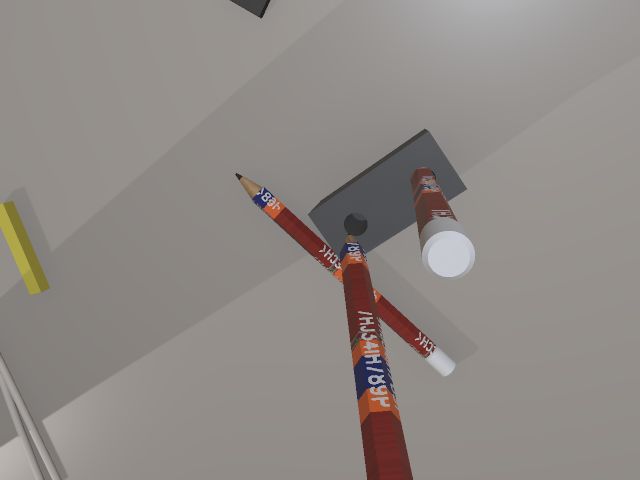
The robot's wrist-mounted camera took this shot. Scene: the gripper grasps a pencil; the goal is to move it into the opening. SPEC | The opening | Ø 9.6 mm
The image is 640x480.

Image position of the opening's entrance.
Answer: (355, 224)
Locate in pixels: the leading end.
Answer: (349, 233)
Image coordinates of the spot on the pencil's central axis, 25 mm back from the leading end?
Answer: (354, 268)
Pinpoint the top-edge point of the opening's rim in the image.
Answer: (355, 212)
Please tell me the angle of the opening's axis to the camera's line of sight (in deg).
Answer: 13
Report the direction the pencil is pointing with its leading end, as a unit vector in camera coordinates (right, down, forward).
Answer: [-0.03, -0.49, 0.87]
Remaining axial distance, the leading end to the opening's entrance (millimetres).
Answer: Can't tell exactly from nearly end-on: roughly 1 to 22 mm. A look from the side would settle it.
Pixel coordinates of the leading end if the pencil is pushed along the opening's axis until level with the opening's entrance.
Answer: (351, 227)
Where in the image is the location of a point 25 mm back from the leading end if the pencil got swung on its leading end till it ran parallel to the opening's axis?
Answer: (341, 250)
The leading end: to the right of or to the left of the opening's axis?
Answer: Left
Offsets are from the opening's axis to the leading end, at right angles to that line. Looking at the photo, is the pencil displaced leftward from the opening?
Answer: Yes
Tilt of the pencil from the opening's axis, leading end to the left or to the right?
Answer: Left
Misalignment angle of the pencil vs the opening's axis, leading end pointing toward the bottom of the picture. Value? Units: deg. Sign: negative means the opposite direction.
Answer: -15
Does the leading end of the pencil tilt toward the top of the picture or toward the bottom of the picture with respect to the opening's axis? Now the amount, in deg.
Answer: 15° up
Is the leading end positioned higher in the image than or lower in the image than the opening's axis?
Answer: Lower
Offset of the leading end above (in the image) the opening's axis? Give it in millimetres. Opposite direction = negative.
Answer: -1.4
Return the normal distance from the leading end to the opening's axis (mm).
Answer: 2.2
